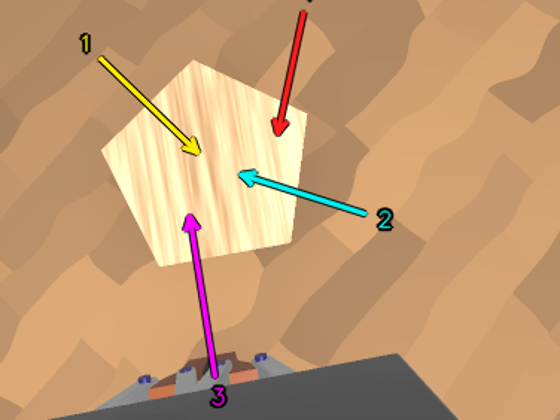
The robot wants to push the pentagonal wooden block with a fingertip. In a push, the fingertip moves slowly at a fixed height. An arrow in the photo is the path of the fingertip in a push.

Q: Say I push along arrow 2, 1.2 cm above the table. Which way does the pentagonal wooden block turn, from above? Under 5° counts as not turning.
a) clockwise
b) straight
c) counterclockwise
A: b
